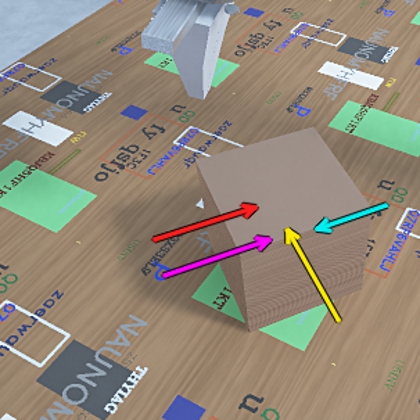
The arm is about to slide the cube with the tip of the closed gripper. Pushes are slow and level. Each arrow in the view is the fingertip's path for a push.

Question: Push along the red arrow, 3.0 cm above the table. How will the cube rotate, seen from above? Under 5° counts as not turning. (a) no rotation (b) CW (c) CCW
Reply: b
